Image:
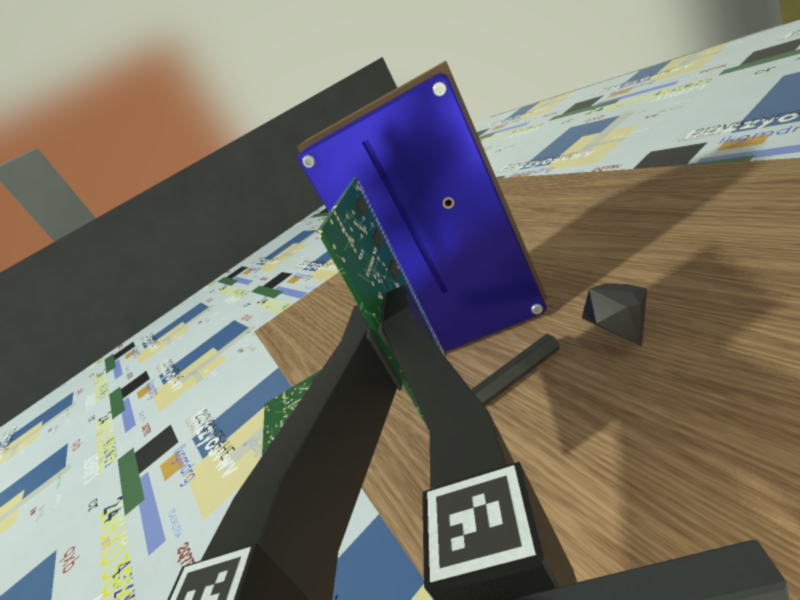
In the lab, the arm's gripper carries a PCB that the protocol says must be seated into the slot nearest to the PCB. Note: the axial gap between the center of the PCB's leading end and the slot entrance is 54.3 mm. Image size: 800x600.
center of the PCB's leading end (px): [403, 274]
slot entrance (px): [408, 222]
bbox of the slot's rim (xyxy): [362, 140, 447, 293]
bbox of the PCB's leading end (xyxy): [355, 181, 443, 352]
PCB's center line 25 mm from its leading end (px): [397, 302]
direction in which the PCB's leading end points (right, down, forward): [0.09, -0.48, 0.87]
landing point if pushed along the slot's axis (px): [408, 230]
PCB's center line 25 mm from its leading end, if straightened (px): [400, 302]
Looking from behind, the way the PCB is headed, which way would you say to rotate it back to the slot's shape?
Counterclockwise.
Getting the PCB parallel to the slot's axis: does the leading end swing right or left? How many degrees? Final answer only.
2° left
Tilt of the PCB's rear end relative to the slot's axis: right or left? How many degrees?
2° left
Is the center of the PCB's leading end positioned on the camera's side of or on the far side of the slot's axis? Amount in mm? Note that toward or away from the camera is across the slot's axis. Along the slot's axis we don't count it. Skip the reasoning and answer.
5 mm to the far side
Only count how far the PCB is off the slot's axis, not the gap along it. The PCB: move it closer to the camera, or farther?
Closer
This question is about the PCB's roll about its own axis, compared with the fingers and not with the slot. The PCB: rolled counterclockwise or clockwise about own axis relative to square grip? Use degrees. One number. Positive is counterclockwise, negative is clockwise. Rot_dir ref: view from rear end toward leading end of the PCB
-1
